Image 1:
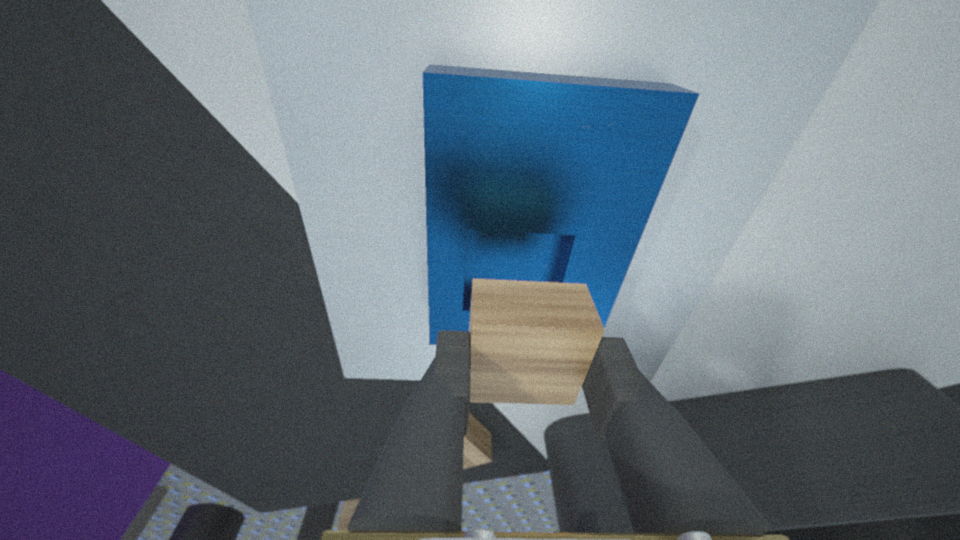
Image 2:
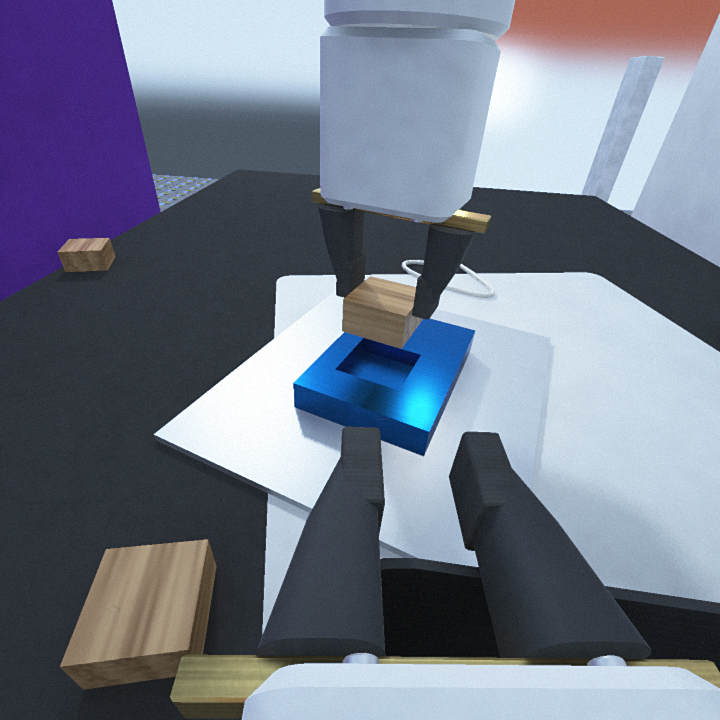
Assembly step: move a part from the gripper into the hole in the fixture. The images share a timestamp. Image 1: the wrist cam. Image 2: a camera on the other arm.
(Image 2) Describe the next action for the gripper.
It's lined up and straight, so guide it straight in.
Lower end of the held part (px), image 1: (521, 321)
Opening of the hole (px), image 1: (514, 276)
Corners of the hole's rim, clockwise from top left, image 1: (466, 229), (575, 235), (554, 314), (462, 310)
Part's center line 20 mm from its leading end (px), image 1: (528, 369)
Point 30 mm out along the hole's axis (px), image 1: (522, 329)
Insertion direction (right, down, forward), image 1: [-0.01, -0.60, 0.80]
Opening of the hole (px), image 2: (379, 361)
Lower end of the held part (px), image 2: (383, 325)
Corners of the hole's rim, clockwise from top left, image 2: (363, 337), (421, 354), (398, 390), (335, 369)
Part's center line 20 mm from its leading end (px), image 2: (386, 294)
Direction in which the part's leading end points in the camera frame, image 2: [-0.05, 0.81, 0.58]
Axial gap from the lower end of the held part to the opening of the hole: 26.3 mm
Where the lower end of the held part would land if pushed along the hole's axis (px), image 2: (379, 361)
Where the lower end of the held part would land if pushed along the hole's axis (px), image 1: (514, 276)
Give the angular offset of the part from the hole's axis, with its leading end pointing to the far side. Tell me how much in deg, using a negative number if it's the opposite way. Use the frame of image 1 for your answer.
0
